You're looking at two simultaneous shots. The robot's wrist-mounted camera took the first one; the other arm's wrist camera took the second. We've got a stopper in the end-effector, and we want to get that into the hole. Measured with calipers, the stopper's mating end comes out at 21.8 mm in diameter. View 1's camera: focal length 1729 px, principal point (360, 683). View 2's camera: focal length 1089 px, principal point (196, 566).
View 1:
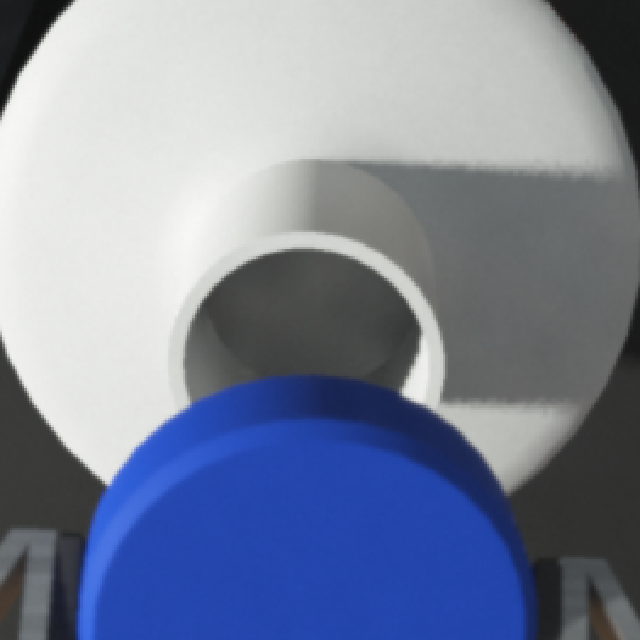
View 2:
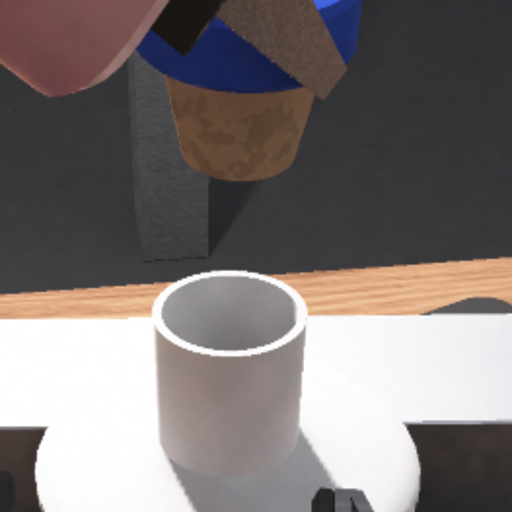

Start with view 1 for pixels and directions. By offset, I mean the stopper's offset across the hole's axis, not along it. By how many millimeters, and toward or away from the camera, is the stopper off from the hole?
1.0 mm toward the camera.

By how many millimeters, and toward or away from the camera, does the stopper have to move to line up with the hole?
1.0 mm away from the camera.

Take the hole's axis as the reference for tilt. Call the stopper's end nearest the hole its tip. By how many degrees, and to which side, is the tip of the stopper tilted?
4° to the left

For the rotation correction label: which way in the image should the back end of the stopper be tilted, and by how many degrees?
Left, 4°
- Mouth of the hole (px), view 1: (305, 369)
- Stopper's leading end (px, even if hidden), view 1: (295, 480)
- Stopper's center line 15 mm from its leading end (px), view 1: (304, 570)
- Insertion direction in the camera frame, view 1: [0.00, -0.52, 0.86]
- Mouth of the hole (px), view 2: (229, 311)
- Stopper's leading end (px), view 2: (238, 151)
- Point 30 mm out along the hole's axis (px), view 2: (232, 131)
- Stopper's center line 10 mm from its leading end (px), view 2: (241, 83)
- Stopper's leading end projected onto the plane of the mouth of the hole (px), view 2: (234, 309)
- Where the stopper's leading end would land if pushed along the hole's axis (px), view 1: (304, 358)
